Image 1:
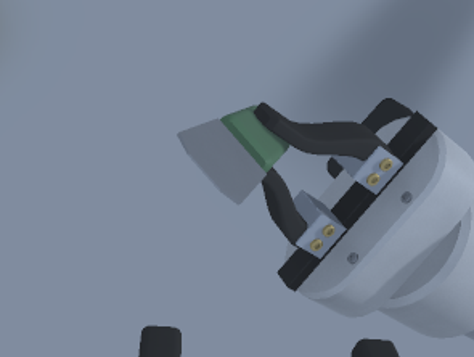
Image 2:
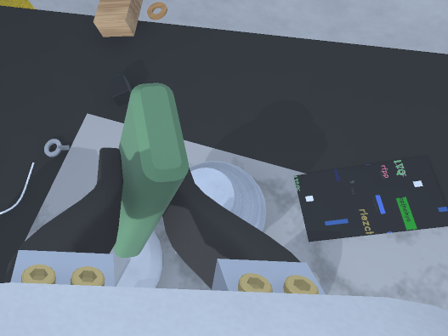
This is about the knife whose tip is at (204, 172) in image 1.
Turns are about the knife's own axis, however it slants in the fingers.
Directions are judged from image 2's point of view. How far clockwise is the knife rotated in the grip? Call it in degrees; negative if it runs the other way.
-9
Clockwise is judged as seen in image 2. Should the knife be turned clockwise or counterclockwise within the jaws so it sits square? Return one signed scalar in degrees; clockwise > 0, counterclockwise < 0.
9
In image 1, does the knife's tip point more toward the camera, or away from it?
Toward
